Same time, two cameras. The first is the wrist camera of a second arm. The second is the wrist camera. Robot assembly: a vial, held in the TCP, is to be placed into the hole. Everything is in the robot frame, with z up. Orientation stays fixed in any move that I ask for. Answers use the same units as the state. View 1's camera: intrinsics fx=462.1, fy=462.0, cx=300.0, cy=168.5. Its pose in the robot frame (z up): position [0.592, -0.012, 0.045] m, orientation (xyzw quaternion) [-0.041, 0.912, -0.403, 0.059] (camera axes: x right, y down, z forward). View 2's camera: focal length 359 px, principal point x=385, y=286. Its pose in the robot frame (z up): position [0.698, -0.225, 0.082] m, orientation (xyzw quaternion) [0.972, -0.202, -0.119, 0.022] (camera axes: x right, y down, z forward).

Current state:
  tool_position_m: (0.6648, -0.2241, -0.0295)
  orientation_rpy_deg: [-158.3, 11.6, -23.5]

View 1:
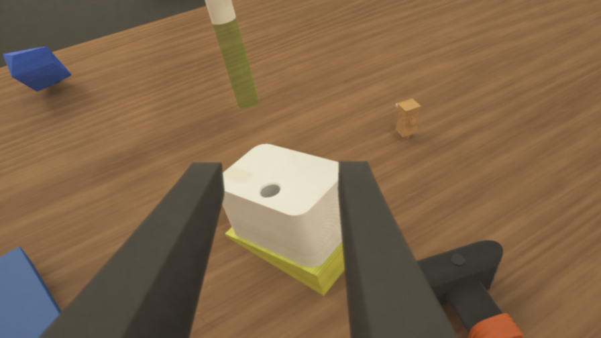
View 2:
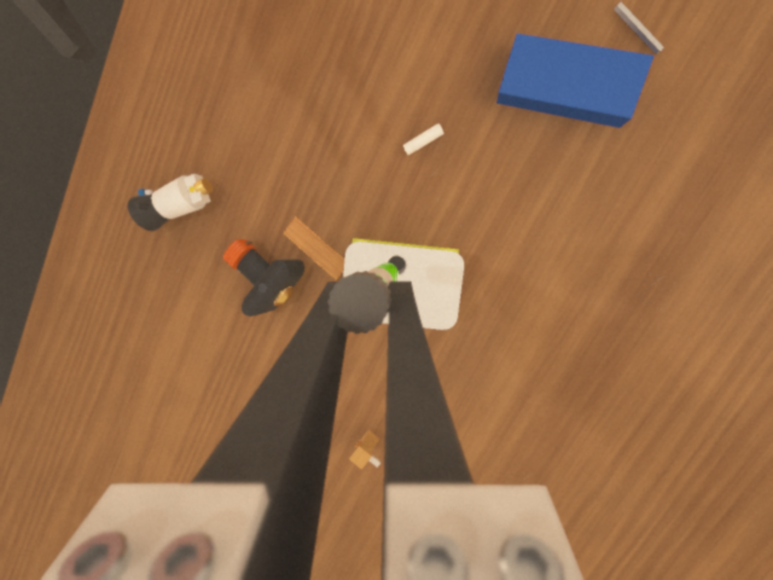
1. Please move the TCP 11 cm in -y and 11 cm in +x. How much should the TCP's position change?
(0.1100, -0.1100, 0.0000)

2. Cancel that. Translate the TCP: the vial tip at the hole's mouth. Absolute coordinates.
(0.6594, -0.2190, -0.0911)

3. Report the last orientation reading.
[-158.3, 11.6, -23.5]
